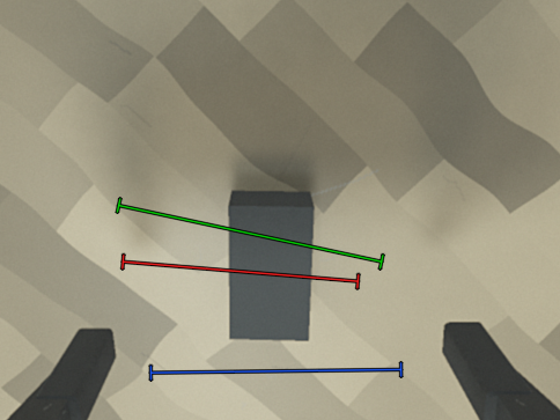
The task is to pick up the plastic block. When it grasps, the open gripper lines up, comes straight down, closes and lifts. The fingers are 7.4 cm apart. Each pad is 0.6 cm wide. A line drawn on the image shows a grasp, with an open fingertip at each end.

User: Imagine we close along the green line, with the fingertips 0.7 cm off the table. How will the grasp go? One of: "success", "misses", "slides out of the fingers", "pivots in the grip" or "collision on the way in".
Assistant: success
